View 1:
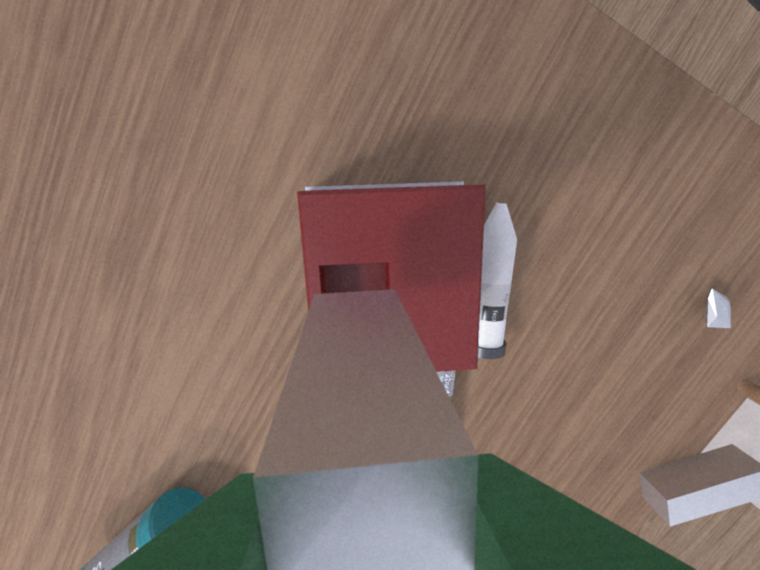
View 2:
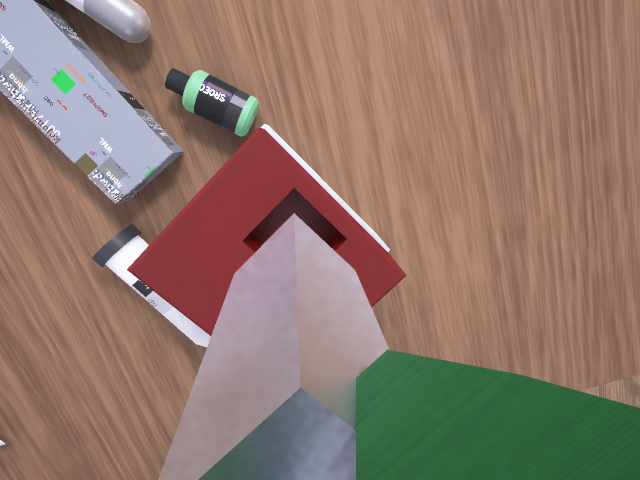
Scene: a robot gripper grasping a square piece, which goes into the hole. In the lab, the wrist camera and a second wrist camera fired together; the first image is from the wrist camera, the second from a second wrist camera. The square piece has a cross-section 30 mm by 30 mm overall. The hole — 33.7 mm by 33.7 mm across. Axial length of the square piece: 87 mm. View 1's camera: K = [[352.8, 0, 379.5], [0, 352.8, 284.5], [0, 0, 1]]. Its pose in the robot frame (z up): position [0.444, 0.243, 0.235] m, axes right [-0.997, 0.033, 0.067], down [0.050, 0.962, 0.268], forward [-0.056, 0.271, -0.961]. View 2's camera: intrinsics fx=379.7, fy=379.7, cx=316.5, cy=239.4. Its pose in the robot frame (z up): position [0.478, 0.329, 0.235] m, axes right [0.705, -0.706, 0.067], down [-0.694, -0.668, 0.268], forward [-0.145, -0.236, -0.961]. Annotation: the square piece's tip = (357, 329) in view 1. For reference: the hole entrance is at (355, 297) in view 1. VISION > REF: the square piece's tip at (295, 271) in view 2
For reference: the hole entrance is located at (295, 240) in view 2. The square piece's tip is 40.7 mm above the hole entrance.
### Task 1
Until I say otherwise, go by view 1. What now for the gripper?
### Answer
It's lined up and straight, so guide it straight in.
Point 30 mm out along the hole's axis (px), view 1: (355, 319)
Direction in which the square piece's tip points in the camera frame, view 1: [-0.09, -0.25, 0.97]
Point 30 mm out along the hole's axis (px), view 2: (296, 261)
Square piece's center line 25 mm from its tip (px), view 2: (296, 304)
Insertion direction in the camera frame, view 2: [-0.07, -0.27, 0.96]
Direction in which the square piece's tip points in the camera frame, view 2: [-0.07, -0.30, 0.95]
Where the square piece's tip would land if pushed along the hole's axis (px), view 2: (294, 240)
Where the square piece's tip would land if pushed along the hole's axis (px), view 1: (356, 297)
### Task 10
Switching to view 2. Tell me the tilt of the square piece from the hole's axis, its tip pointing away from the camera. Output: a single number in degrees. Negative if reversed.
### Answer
-2
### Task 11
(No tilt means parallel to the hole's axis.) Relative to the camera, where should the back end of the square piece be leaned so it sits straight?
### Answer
Toward the camera
